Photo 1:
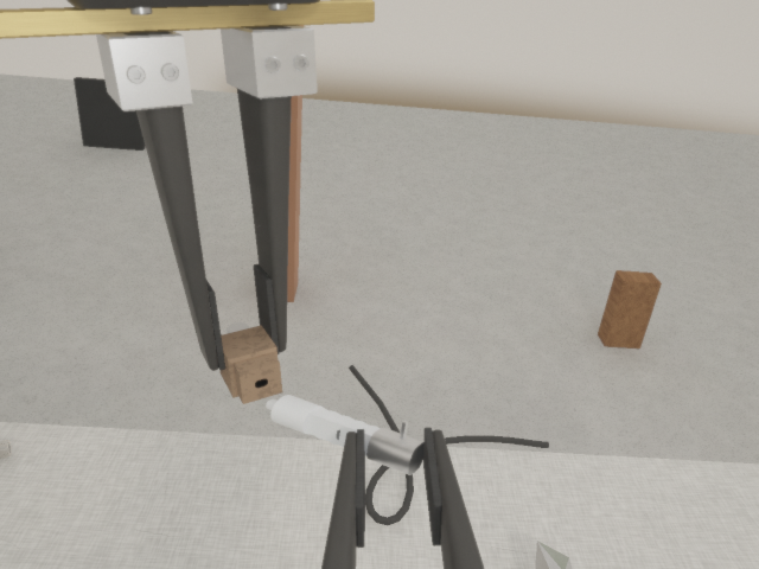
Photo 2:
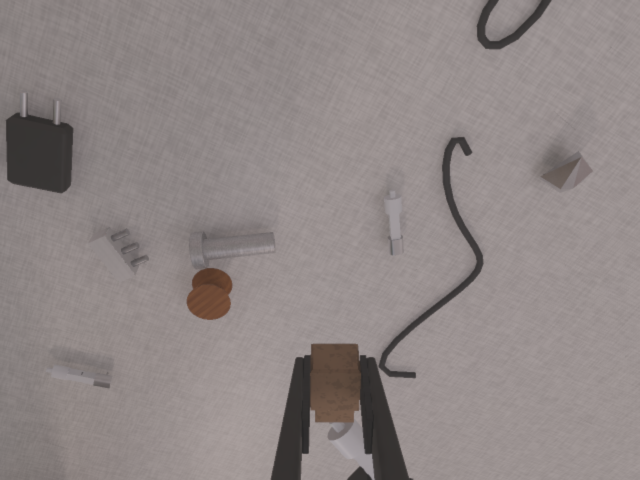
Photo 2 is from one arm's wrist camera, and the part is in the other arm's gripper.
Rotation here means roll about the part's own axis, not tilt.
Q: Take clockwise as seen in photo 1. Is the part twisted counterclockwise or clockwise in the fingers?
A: Clockwise

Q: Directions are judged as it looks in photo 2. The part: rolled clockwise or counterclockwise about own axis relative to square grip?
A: Counterclockwise
